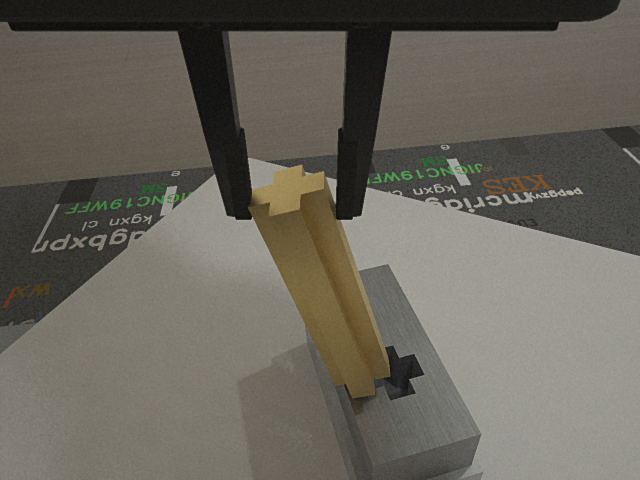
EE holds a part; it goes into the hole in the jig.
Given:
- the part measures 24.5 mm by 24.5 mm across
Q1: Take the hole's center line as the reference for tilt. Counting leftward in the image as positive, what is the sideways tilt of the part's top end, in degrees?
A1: 14°
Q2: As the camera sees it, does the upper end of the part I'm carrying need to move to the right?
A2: Yes
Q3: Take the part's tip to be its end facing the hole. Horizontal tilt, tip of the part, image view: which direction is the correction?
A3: Left
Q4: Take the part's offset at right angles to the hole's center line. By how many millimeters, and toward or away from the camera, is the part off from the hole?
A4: 4.8 mm toward the camera.
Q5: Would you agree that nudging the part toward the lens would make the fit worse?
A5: Yes
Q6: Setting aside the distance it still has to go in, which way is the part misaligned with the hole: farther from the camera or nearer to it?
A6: Nearer
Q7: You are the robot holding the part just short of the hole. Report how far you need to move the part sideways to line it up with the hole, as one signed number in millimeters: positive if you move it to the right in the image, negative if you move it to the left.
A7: +13.1 mm
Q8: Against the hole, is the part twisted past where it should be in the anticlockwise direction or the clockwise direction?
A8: clockwise
